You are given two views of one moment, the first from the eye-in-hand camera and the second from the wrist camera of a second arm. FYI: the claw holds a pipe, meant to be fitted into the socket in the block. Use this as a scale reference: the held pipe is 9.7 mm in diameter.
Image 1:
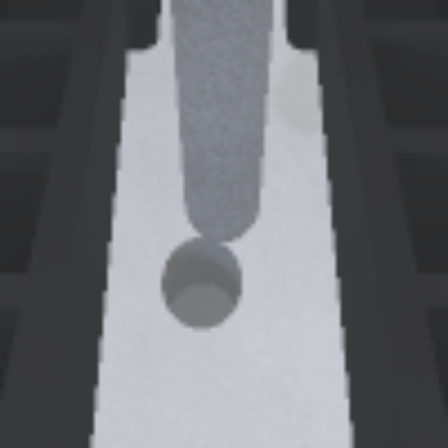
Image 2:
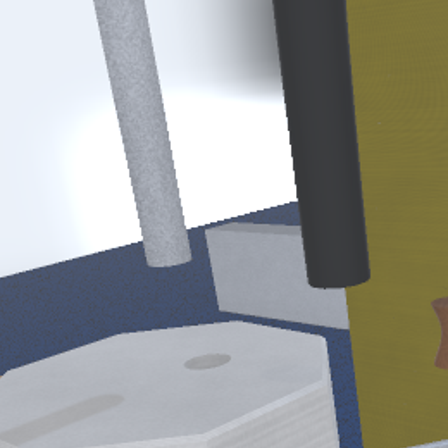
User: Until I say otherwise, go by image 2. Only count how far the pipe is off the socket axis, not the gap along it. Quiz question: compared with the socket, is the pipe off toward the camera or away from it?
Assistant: Toward it
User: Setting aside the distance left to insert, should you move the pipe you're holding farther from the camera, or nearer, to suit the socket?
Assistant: Farther
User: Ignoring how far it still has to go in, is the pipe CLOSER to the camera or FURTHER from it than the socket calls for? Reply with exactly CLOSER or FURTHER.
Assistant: CLOSER
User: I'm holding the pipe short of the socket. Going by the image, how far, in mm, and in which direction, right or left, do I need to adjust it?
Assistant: 4.0 mm, right
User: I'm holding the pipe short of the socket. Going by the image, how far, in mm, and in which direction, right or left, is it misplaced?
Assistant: 4.0 mm, left
